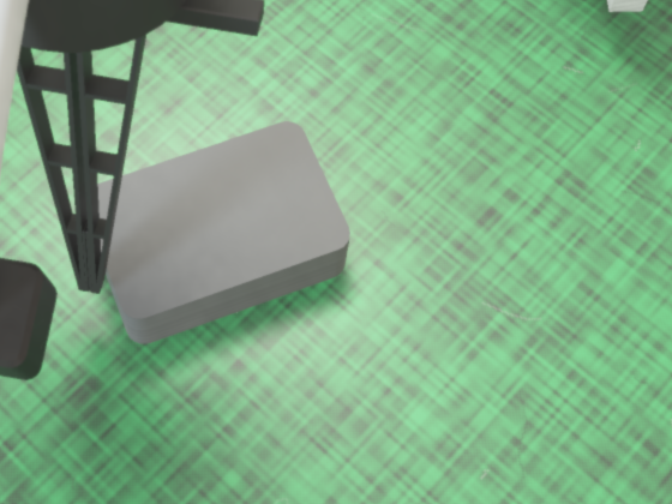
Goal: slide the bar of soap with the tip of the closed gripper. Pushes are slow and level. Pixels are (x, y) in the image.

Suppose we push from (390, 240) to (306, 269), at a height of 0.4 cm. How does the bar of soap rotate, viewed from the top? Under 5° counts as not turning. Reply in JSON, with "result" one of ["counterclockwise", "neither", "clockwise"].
{"result": "clockwise"}
